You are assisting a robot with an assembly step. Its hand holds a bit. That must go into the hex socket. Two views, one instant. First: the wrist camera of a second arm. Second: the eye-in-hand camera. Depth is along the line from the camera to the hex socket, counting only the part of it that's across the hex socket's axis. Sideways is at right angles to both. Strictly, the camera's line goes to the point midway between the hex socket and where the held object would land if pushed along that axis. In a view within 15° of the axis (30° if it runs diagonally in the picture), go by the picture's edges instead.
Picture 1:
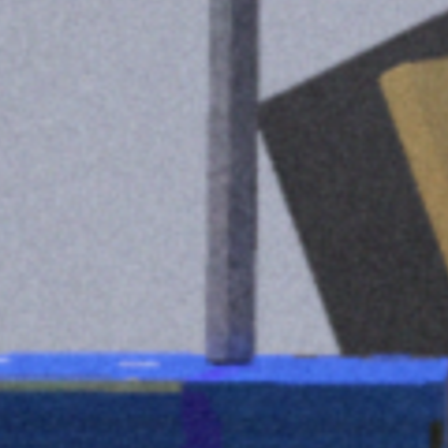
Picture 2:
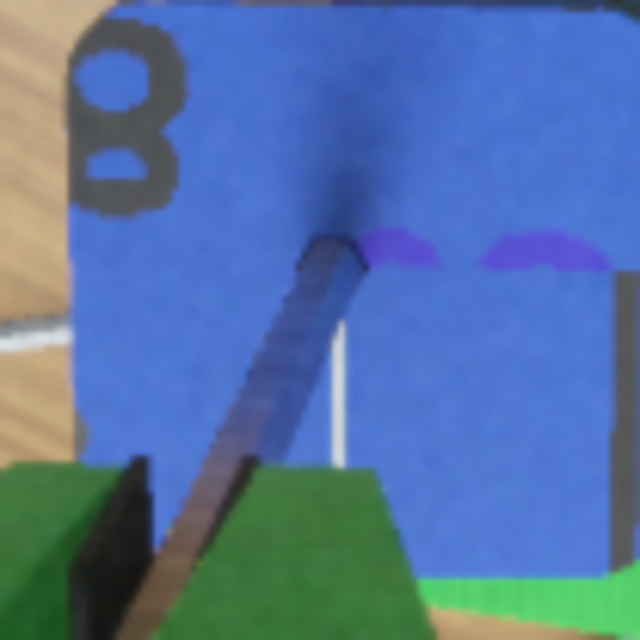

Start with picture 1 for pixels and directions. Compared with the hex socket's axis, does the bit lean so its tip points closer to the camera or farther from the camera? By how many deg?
0.0 deg
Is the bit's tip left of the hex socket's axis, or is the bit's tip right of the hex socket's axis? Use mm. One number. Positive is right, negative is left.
0.0
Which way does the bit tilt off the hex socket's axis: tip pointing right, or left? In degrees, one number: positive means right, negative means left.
0.0
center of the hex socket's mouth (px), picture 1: (230, 363)
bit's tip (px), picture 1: (230, 362)
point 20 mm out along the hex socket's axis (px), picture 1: (233, 108)
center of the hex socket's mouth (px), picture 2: (332, 267)
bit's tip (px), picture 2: (331, 267)
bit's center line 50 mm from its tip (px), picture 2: (205, 541)
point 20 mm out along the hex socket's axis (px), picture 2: (291, 356)
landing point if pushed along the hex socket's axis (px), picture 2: (332, 267)
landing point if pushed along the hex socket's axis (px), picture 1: (230, 363)
